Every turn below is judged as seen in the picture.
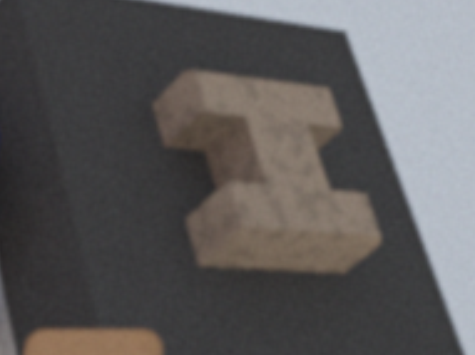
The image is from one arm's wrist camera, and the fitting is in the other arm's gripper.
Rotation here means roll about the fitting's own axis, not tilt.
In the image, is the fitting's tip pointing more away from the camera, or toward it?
toward
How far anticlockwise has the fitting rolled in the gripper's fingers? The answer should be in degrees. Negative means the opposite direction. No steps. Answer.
+27
